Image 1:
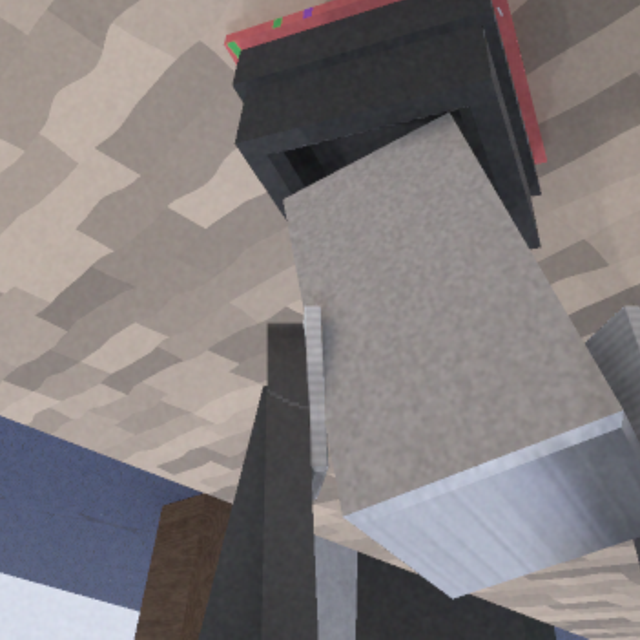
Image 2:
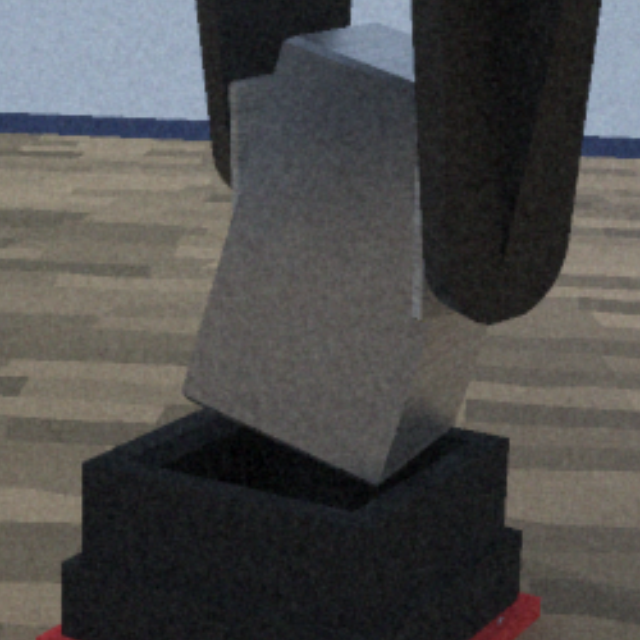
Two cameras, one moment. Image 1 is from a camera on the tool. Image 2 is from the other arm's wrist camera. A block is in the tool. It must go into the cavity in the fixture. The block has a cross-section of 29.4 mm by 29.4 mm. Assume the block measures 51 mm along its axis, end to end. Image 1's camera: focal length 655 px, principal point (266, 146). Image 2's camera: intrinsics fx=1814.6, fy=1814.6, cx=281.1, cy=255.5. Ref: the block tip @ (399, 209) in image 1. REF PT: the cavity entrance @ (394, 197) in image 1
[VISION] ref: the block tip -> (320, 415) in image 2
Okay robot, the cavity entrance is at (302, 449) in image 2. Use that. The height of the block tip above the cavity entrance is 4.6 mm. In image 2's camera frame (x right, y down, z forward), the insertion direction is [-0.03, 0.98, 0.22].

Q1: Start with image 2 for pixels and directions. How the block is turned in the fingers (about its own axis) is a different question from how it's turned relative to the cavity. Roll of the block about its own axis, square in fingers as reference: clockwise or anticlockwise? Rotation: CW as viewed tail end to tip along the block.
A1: anticlockwise
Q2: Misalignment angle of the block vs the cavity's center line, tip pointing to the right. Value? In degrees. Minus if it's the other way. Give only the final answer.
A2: -15
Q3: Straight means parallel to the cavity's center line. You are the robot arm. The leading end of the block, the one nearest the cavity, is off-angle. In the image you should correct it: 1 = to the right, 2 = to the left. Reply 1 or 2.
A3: 1
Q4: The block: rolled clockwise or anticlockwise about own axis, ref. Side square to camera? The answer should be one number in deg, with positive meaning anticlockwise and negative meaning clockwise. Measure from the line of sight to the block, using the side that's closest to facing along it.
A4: -17
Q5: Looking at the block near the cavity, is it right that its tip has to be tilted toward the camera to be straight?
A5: Yes
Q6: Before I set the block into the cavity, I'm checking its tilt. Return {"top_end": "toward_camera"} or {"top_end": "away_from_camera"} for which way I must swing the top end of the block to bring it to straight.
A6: {"top_end": "away_from_camera"}
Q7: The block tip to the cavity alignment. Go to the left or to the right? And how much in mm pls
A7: 2 mm left
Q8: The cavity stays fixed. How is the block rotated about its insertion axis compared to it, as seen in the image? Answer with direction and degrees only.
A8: counterclockwise 6 degrees
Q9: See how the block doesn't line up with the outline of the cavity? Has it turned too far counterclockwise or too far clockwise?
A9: counterclockwise
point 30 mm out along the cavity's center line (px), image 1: (397, 354)
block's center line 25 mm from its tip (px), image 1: (446, 330)
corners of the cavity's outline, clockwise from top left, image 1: (281, 159), (459, 118), (500, 233), (343, 259)
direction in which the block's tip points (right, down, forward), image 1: [-0.10, -0.60, 0.80]
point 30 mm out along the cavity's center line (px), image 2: (309, 235)
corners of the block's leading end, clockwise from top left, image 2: (188, 400), (275, 353), (444, 430), (371, 486)
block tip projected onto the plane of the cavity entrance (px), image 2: (319, 447)
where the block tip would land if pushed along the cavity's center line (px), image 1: (399, 189)
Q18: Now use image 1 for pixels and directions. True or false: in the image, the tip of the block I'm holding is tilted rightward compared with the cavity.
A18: False
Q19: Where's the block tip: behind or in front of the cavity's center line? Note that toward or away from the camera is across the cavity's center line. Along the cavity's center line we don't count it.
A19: in front
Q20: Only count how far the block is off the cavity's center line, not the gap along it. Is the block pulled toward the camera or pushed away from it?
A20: pulled
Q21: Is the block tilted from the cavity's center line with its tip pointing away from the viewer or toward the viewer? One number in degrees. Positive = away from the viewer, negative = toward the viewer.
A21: 7
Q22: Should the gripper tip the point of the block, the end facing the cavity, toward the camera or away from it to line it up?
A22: Toward the camera
